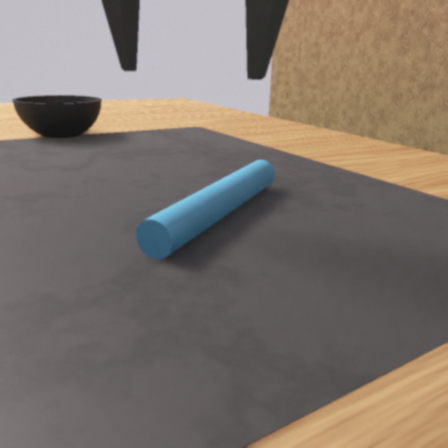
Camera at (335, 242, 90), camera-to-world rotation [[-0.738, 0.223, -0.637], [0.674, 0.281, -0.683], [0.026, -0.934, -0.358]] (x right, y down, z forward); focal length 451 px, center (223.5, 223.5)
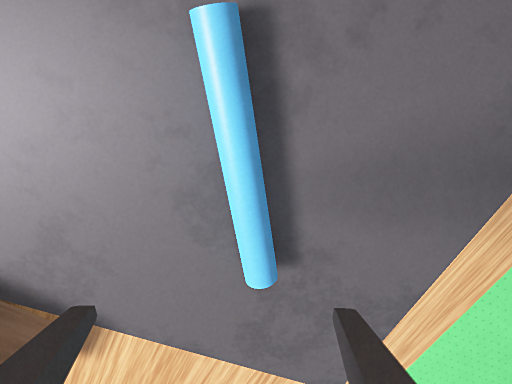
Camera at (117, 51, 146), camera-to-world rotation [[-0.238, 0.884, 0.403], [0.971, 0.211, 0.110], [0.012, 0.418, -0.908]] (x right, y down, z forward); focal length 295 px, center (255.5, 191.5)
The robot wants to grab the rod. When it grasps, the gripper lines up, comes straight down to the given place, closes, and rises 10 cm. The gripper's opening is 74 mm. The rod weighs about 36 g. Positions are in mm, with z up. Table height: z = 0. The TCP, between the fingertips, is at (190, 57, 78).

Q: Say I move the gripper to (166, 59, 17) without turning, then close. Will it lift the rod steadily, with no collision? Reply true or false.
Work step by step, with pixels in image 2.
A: Open fingertips: (165, 170) and (323, 173)
Their height above the table: 17 mm
Way in: clear.
The fingers overlap it by 3 mm from their tips.
They meet a corner or a slope.
That's too steep for friction to hold.
Answer: false

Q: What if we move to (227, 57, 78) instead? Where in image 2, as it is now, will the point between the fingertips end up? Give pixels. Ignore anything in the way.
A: (197, 383)

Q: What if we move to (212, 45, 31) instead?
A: (194, 264)
